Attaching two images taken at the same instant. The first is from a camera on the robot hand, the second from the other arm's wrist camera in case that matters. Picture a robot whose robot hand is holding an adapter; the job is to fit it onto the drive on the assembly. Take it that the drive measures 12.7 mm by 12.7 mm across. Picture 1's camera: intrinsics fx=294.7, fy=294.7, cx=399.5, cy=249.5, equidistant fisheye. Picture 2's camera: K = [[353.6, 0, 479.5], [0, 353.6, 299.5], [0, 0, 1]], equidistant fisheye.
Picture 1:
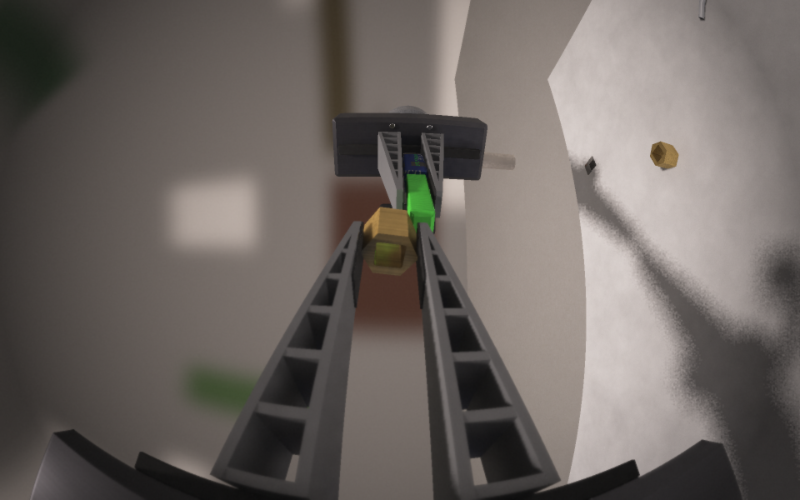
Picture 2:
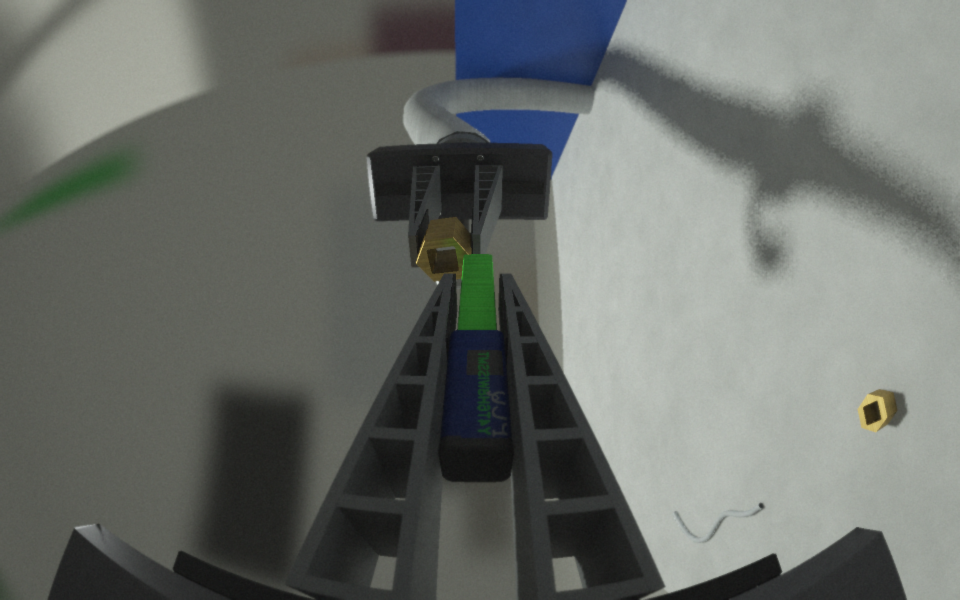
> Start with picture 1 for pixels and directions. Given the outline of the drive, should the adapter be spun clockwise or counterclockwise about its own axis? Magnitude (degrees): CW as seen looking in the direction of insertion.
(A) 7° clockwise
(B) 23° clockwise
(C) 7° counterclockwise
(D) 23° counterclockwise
C
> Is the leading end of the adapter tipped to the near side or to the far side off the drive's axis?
Near side
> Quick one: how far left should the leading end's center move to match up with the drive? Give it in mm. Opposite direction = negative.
-16.0
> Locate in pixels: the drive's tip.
[422, 224]
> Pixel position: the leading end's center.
[390, 227]
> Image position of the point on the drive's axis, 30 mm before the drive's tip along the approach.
[427, 259]
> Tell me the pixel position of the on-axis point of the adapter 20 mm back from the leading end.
[389, 252]
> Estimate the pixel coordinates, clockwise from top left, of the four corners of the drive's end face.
[412, 214], [433, 215], [431, 233], [411, 232]
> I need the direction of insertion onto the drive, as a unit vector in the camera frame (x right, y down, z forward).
[-0.01, -0.57, 0.82]
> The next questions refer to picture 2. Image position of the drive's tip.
[478, 264]
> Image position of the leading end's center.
[443, 260]
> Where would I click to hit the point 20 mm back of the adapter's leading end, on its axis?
[446, 240]
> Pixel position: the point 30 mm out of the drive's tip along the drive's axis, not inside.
[478, 238]
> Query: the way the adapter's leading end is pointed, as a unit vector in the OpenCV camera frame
[0.00, 0.60, -0.80]
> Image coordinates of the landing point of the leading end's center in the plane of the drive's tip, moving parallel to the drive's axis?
[442, 261]
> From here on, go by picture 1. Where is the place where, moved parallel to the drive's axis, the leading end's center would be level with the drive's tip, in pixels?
[390, 226]
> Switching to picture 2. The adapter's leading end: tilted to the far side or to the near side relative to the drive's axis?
Far side
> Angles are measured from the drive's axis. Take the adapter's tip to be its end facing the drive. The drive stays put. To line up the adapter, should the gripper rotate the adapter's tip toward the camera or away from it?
Rotate the tip 3° toward the camera.
